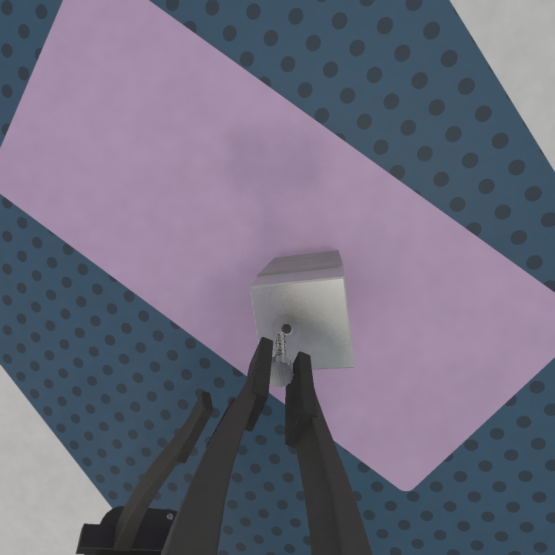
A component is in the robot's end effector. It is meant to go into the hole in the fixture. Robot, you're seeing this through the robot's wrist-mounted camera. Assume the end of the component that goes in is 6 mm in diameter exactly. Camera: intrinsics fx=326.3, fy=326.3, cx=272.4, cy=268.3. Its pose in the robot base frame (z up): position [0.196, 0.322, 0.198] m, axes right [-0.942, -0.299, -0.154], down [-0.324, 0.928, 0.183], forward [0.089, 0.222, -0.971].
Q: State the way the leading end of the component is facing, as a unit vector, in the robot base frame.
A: [0.13, -0.06, -0.99]
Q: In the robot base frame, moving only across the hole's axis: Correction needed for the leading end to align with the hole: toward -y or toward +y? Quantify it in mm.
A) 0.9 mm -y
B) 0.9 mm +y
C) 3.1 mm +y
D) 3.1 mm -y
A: D
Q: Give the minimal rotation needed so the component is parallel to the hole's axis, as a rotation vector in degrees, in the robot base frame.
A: [3, 7, 0]
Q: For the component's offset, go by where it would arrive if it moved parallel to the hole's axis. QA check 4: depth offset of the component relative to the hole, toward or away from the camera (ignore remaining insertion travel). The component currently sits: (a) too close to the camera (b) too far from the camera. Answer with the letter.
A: b
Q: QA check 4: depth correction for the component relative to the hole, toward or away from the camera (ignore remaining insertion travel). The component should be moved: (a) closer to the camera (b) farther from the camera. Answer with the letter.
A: a
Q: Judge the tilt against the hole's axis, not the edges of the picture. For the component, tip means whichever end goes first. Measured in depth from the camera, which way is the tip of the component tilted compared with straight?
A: Toward the camera
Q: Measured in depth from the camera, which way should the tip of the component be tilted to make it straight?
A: Away from the camera
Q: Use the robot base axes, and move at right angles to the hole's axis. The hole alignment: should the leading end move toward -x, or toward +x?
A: -x
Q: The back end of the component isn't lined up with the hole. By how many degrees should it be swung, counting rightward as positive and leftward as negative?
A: -7°
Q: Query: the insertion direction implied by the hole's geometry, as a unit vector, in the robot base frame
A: [0.00, 0.00, -1.00]
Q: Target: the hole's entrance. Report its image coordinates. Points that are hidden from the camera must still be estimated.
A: (286, 329)
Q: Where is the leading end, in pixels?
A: (280, 336)
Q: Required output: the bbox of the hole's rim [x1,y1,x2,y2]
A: [281, 324, 291, 334]
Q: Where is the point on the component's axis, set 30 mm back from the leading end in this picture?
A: (279, 364)
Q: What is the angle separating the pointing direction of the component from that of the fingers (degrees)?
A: 0°
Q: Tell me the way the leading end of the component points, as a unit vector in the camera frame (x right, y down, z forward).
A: [0.05, -0.27, 0.96]
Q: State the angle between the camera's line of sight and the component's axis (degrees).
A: 28°
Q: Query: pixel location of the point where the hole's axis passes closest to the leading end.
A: (285, 332)
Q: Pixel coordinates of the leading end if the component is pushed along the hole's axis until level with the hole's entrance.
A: (282, 332)
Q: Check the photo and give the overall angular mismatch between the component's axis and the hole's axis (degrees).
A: 8°
